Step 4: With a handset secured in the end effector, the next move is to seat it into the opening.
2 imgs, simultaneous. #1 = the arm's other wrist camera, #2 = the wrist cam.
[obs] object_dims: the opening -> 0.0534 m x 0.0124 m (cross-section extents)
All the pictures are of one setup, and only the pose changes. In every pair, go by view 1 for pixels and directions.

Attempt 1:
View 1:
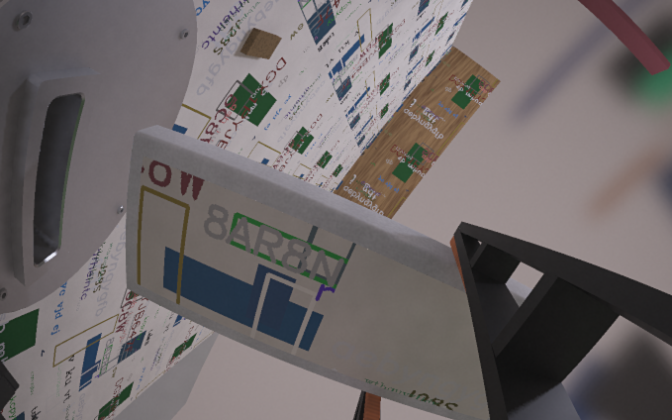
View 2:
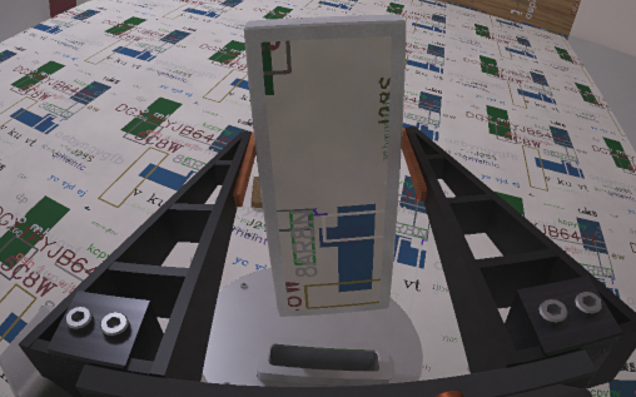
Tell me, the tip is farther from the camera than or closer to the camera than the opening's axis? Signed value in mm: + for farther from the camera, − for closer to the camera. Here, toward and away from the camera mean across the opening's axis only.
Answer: 10.4

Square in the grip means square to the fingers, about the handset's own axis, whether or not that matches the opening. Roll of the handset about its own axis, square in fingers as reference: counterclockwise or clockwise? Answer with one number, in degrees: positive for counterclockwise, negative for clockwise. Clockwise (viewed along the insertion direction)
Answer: 4

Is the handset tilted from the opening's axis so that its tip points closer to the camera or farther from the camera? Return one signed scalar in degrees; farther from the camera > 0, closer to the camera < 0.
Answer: 7

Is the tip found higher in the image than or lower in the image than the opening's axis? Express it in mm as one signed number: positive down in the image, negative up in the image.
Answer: -8.0

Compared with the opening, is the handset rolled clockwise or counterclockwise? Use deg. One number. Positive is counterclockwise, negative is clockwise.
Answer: 3
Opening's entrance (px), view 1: (51, 187)

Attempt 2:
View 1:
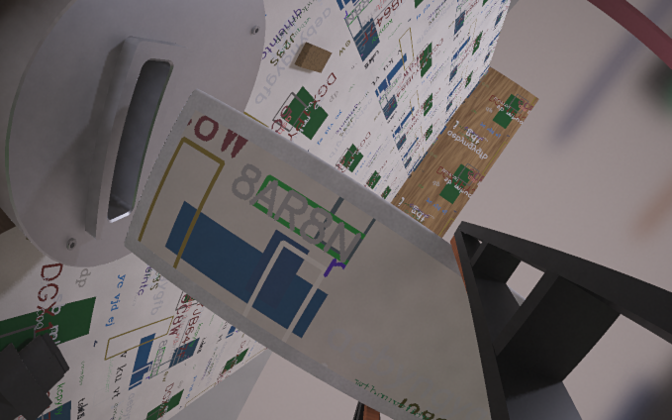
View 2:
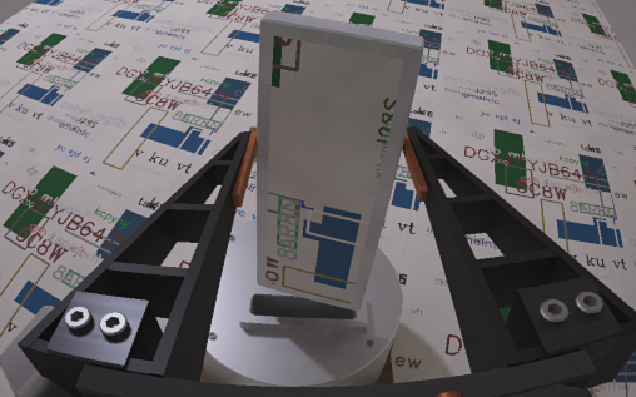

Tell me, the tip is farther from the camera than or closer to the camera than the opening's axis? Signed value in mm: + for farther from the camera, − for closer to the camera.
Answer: 1.2

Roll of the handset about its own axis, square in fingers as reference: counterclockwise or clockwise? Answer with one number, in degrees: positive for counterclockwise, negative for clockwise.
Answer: -15

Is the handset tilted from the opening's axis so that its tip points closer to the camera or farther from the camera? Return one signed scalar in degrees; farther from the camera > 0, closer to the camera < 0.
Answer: -1

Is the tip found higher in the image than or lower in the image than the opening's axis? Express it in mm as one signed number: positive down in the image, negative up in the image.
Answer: 2.3

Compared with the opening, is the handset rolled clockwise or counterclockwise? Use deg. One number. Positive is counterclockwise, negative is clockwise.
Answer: -14
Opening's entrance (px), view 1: (134, 144)

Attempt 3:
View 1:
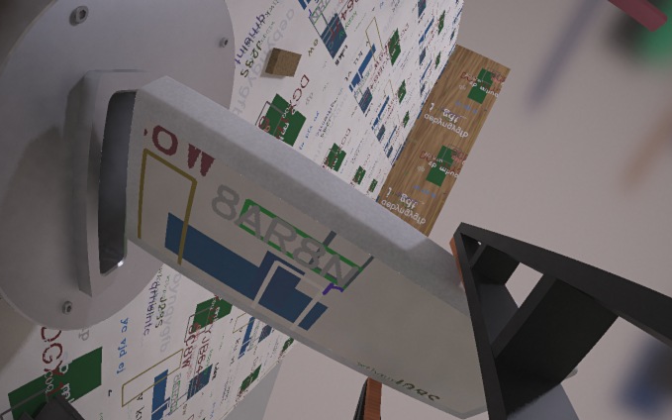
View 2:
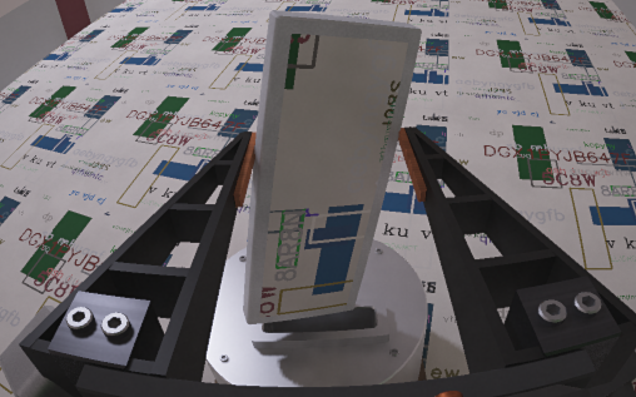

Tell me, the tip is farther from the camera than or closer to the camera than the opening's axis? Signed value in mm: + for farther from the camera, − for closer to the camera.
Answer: -3.9

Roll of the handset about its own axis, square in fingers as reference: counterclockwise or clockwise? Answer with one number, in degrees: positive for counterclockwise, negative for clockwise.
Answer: 19

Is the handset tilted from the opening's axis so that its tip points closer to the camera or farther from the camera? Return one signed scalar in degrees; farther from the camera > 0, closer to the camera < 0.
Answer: -10

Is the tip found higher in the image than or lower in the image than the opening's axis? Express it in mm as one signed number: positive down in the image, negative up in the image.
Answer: -7.4

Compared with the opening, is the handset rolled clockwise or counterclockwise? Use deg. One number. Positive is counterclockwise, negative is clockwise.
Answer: 19
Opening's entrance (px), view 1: (115, 187)

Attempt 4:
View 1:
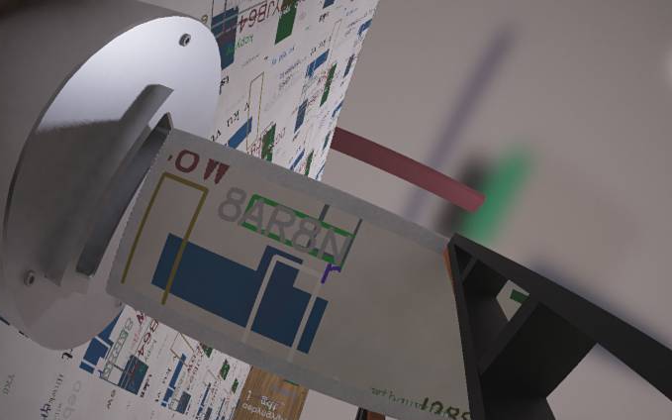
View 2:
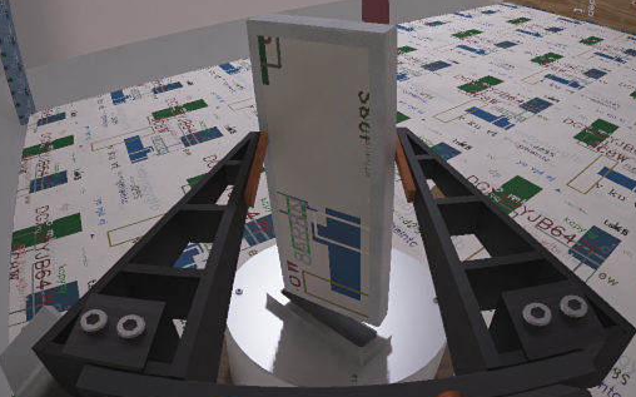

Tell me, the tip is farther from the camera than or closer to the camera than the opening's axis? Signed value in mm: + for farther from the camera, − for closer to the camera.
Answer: 1.7

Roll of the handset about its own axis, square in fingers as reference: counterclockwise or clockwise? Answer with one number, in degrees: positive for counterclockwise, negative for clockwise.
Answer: -31

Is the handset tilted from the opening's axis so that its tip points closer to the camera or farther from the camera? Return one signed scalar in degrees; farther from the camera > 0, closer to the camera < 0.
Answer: 9

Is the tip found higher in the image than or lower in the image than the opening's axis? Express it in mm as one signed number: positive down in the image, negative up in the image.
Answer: 2.7

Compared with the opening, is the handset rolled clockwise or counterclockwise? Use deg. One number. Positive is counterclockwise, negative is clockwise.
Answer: 12
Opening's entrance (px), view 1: (124, 192)

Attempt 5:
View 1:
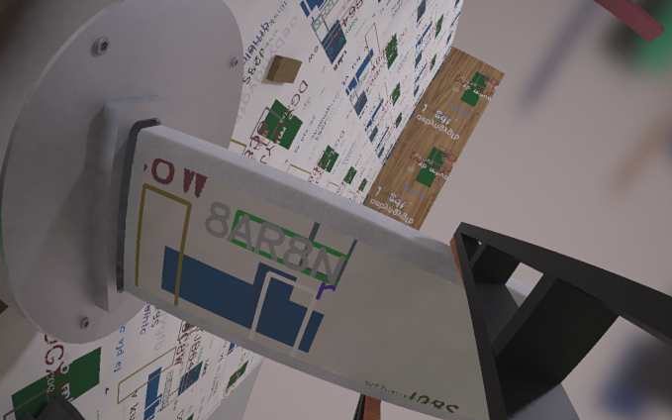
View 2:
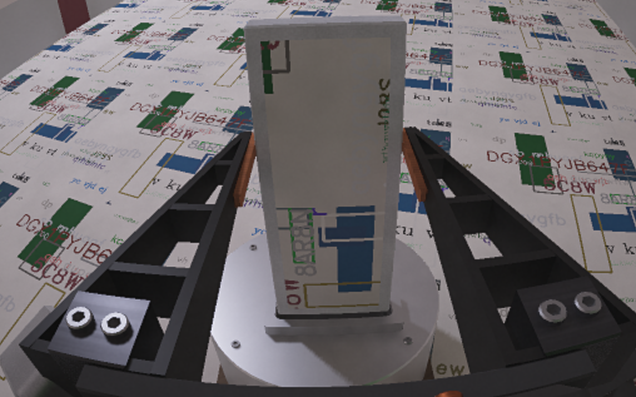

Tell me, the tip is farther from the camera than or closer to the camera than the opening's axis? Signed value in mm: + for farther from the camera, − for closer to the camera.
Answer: 0.0

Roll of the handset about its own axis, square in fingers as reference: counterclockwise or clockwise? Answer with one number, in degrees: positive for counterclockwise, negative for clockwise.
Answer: 0

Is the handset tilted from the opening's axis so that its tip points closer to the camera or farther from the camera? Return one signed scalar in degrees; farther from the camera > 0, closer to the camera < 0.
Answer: 0

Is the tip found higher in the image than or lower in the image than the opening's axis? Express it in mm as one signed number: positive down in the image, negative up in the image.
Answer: 0.0

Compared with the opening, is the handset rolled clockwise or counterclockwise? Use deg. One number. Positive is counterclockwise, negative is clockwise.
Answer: 0
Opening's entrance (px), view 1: (132, 211)
